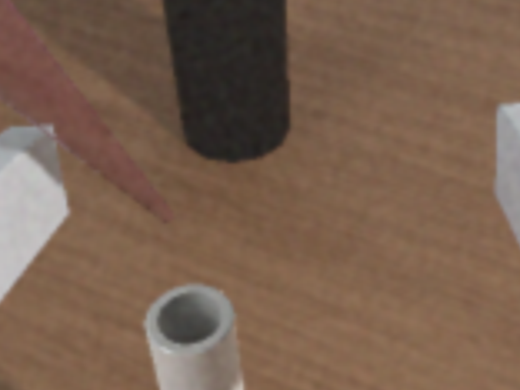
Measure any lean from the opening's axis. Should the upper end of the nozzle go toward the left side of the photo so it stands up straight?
No

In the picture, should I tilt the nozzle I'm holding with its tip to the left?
Yes

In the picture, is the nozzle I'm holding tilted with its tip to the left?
No

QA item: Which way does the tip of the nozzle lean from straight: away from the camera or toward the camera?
The tip leans 14° away from the camera.
